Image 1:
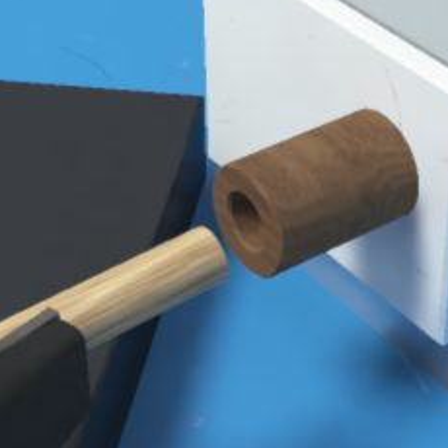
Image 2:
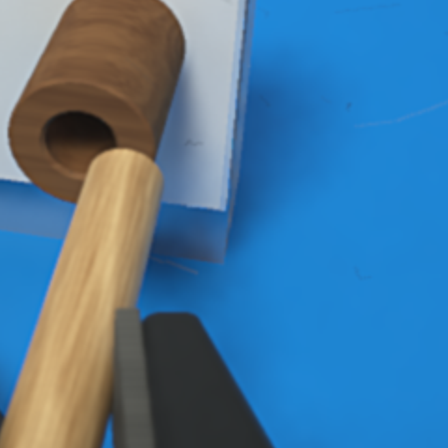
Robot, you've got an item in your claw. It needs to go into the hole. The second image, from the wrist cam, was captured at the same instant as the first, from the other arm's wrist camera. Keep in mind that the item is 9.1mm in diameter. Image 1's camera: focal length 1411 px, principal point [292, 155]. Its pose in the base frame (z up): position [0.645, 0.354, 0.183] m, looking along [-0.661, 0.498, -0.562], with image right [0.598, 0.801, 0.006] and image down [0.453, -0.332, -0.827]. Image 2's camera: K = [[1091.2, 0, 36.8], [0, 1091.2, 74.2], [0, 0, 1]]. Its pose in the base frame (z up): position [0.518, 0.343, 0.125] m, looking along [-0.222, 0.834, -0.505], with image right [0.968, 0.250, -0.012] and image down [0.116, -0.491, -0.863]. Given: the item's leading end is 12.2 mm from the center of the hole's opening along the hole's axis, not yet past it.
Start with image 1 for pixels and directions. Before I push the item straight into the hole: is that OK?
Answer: Not yet. Tilt the item's back end 2° toward the top of the picture, pivoting on its leading end. Shift the item 2.4 mm toward the top of the picture and 9.1 mm further from the camera. Then guide it straight in.
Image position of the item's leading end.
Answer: [211, 253]
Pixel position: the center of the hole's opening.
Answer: [245, 222]
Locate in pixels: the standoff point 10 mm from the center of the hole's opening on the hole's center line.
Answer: [194, 244]
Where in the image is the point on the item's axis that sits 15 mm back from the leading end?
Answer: [127, 294]
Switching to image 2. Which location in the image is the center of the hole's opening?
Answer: [79, 145]
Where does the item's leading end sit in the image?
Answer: [125, 180]
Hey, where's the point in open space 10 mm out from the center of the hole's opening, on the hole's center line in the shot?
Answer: [62, 189]
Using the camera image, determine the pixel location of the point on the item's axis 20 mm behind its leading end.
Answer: [92, 298]
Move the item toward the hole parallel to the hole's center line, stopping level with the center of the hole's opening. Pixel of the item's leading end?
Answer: [143, 125]
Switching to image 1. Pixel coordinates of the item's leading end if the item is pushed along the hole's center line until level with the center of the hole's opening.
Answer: [275, 225]
